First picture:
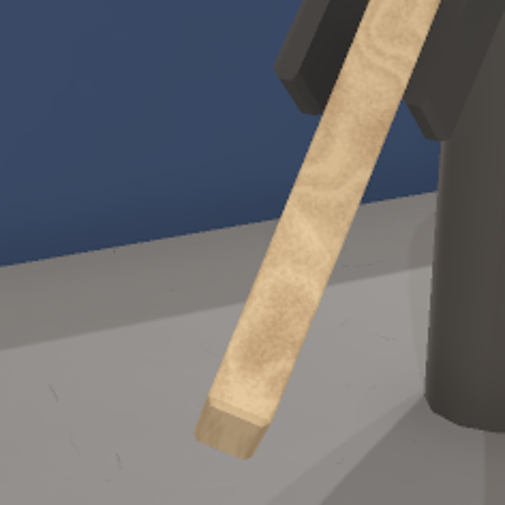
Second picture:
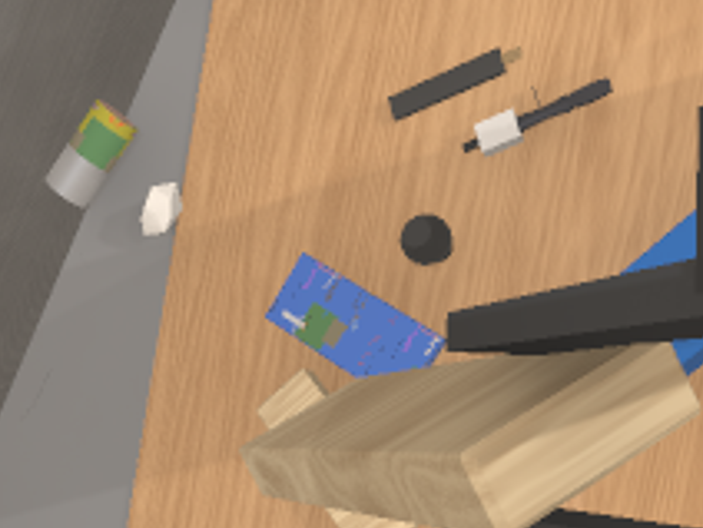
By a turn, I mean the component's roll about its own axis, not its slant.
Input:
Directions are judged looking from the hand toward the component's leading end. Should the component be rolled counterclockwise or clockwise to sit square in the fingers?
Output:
Clockwise
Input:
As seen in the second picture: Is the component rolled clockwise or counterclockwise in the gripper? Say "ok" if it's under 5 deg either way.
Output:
Counterclockwise
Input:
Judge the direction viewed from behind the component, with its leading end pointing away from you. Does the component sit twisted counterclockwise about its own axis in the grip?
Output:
Yes
